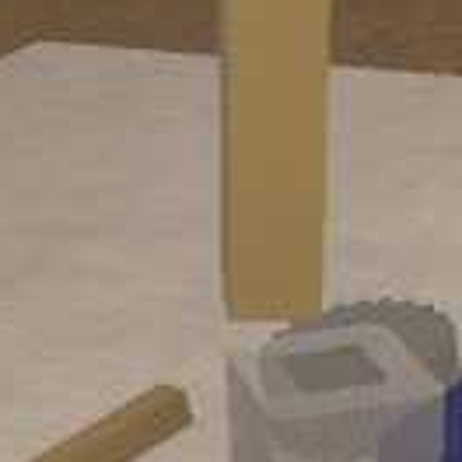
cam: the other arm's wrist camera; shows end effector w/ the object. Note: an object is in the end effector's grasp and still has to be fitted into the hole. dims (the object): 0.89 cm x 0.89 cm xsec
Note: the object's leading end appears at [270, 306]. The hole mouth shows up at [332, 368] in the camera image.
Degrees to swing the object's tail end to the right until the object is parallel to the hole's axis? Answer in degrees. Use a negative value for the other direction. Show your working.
Tip at [270, 306]
20 mm back along its center line: [272, 97]
If it were straight, that would be at [265, 102]
The difference has a component of 6.8 px to the right
At about 10.94 px/mm, that's 6.8 / 10.94 = 0.6 mm
Its tail end leans asin(0.6 / 20) = 2° that way, so its tip points to the left
Answer: -2
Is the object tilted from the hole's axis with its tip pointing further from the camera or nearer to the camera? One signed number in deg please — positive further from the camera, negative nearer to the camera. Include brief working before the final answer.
Tip at [270, 306]
20 mm back along its center line: [272, 97]
If it were straight, that would be at [265, 102]
The difference has a component of 6.0 px further from the camera
At about 3.12 px/mm, that's 6.0 / 3.12 = 1.9 mm
Its tail end leans asin(1.9 / 20) = 5° that way, so its tip points nearer to the camera
Answer: -5
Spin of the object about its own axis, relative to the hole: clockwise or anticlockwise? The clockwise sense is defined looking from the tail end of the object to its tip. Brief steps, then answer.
Across its tip, its midline runs from [225, 307] to [315, 306]
Matched to the hole, that would run from [227, 310] to [313, 303]
So it's rolled about 10° clockwise
Answer: clockwise
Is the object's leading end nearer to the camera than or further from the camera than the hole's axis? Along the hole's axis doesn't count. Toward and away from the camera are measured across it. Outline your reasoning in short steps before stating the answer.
Tip at [270, 306], hole at [332, 368]
Gap along the axis ≈ 7.8 mm
Pushed straight in, it lands at [272, 377]
Its miss has a component of 9.0 px nearer to the camera
Scale that way ≈ 4.32 px/mm
Offset = 9.0 / 4.32 = 2.1 mm
Answer: nearer
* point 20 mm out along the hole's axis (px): [332, 178]
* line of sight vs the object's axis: 72°
